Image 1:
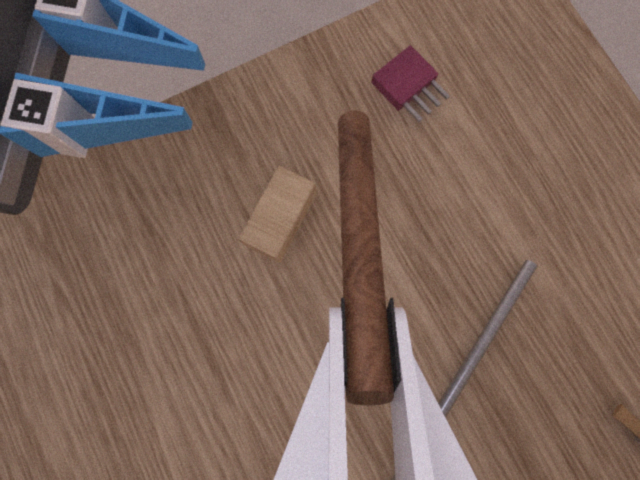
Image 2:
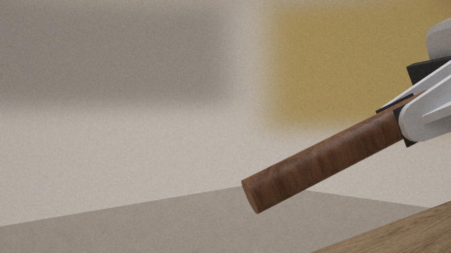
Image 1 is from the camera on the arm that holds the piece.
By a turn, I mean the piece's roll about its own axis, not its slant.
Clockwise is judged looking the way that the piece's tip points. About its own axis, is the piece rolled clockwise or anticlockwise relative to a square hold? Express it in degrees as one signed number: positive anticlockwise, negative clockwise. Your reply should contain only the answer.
5

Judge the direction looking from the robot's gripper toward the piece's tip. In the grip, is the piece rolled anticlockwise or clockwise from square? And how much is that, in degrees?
Anticlockwise, 5°

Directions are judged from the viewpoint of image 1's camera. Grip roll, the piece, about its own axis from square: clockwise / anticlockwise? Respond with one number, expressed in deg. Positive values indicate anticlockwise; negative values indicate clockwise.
5
